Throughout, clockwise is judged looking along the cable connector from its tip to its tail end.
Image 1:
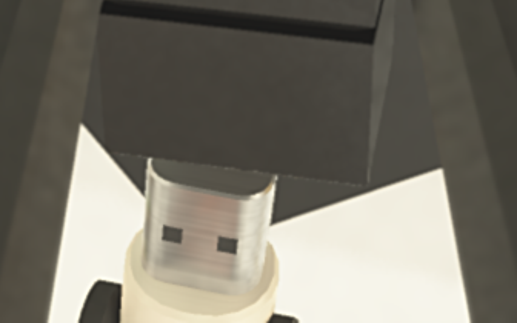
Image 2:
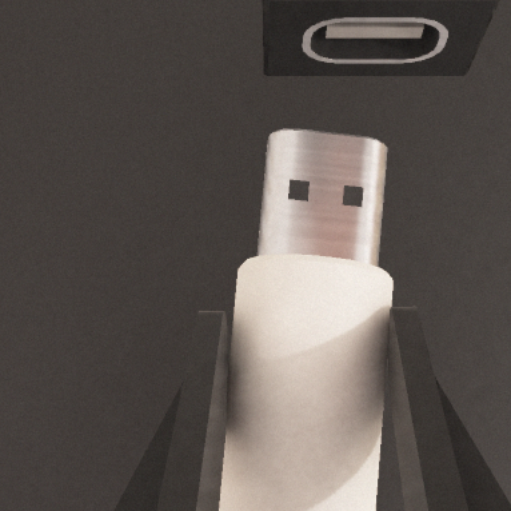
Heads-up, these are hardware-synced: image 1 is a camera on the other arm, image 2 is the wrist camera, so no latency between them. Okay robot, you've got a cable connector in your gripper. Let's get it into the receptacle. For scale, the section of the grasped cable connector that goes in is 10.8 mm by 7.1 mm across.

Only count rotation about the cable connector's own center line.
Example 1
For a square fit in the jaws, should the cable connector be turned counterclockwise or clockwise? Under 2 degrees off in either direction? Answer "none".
clockwise

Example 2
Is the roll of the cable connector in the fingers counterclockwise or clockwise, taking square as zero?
counterclockwise
